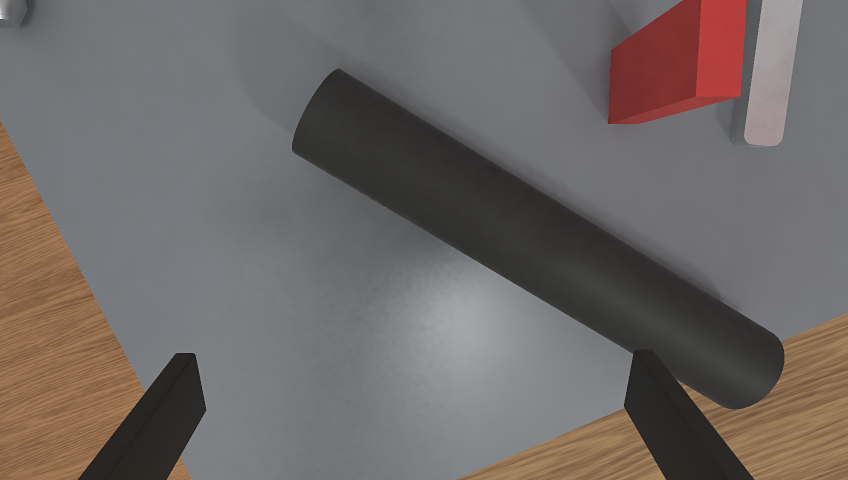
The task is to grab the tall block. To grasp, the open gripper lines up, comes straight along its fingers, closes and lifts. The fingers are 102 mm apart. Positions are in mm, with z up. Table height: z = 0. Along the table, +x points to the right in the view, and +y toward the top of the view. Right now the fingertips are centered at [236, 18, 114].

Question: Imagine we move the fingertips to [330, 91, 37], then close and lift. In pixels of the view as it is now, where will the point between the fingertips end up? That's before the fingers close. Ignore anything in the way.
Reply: [663, 116]

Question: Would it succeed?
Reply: Yes
